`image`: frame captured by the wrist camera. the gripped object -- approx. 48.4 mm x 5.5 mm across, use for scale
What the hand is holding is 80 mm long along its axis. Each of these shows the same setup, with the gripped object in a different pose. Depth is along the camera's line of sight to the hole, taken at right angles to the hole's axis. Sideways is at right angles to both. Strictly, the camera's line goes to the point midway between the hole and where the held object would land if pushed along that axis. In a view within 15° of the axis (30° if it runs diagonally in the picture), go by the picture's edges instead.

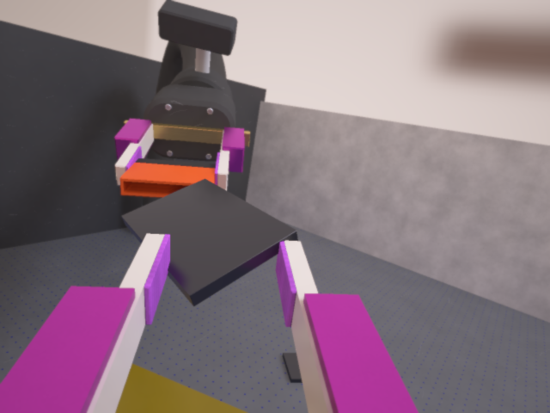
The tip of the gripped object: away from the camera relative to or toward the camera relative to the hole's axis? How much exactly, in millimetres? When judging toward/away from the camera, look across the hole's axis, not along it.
4.0 mm toward
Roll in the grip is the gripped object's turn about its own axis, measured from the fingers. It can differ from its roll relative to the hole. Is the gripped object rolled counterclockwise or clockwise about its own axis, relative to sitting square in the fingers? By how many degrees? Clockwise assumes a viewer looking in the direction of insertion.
19.2° counterclockwise
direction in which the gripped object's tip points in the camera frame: [-0.61, -0.32, 0.73]

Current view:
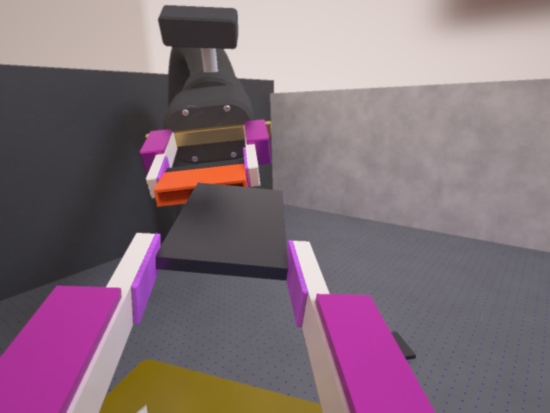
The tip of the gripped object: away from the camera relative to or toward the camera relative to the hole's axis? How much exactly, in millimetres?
6.8 mm toward
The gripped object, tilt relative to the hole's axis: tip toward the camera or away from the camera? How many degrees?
1.3° toward
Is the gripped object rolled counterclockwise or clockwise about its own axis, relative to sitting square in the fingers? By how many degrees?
0.0°
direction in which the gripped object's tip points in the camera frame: [-0.01, -0.40, 0.92]

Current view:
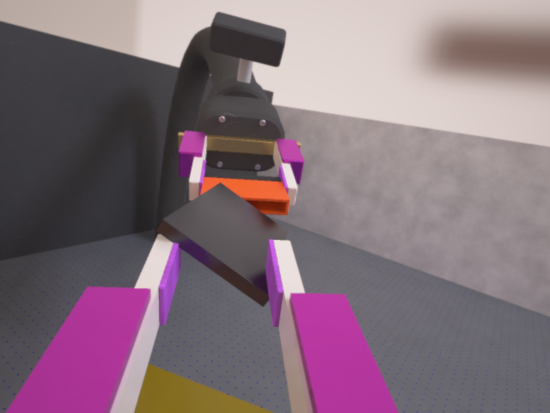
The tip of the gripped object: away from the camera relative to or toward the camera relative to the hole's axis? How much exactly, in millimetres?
0.2 mm toward
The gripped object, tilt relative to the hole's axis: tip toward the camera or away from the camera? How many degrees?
11.1° away
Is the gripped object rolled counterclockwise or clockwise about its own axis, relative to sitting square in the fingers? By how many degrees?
30.4° clockwise
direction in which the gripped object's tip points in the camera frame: [0.11, -0.23, 0.97]

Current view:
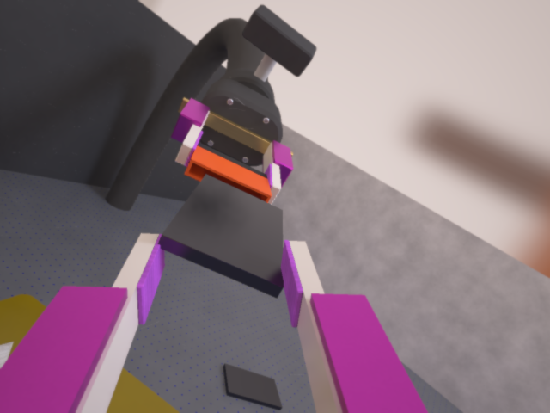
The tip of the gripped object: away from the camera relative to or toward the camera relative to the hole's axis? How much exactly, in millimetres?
1.5 mm away
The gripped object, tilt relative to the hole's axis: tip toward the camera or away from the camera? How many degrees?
1.9° away
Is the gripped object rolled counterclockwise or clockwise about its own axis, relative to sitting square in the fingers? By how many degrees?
20.3° clockwise
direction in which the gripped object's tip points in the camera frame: [0.01, -0.35, 0.94]

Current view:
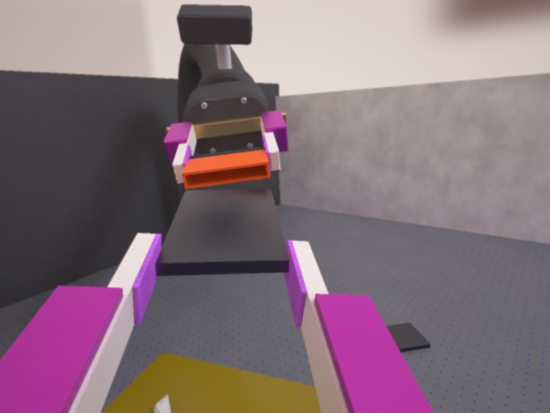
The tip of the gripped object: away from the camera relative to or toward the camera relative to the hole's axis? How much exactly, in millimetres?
5.3 mm away
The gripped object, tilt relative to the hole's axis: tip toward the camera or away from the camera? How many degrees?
0.0°
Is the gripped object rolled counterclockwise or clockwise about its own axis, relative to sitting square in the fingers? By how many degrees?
4.5° counterclockwise
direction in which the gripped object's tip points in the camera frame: [-0.10, -0.37, 0.92]

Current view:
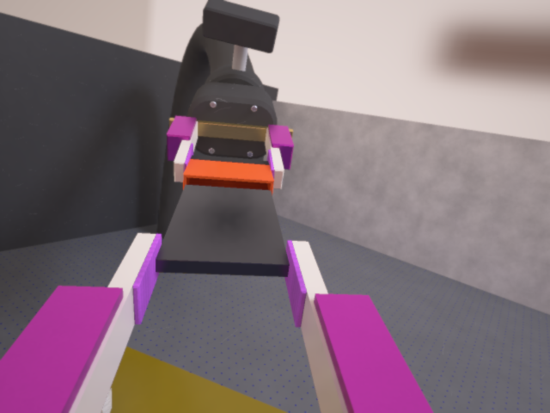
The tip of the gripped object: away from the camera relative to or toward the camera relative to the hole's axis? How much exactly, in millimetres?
0.0 mm
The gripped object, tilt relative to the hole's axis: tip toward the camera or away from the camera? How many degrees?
0.0°
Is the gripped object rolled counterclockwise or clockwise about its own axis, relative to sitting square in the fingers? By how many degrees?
0.0°
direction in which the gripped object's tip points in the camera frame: [-0.10, -0.39, 0.92]

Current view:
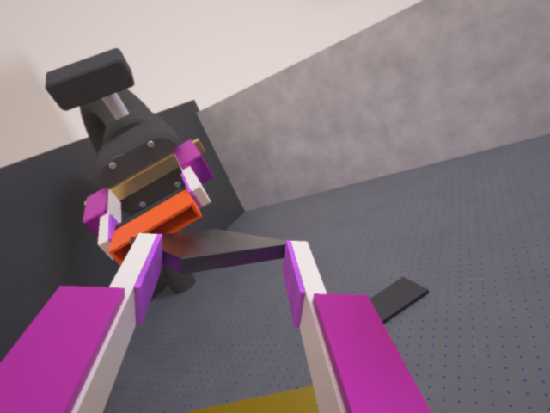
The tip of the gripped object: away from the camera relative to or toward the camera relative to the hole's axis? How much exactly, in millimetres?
0.3 mm toward
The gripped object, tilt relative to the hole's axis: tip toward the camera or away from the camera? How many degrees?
14.7° away
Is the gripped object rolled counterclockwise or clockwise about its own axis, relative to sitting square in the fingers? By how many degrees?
6.3° counterclockwise
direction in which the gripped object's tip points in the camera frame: [-0.55, -0.02, 0.83]

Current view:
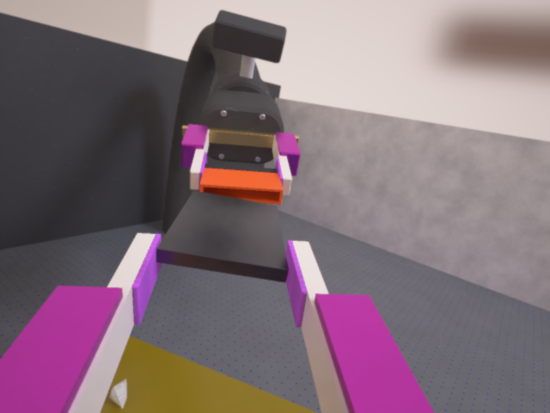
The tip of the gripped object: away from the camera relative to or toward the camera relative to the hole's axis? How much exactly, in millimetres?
5.0 mm toward
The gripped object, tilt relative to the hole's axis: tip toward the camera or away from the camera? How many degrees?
6.4° away
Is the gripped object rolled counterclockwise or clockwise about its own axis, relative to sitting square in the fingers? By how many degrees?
5.9° clockwise
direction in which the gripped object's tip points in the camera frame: [-0.05, -0.30, 0.95]
